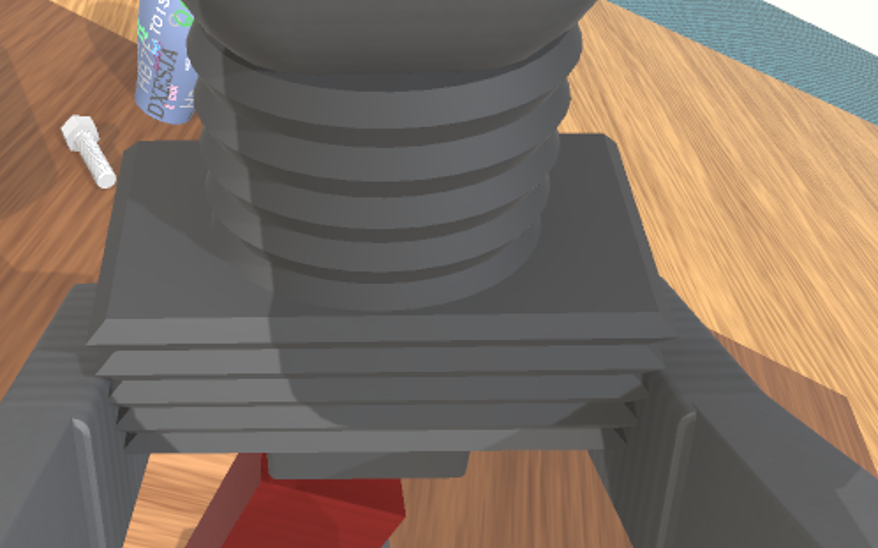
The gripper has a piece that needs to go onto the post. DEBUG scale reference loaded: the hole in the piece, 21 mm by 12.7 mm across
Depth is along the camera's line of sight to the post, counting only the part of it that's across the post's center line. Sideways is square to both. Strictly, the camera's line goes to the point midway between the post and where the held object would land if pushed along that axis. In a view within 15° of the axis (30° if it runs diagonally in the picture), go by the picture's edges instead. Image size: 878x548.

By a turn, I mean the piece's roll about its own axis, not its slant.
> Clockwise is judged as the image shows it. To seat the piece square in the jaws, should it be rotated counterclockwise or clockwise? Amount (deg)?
0 degrees
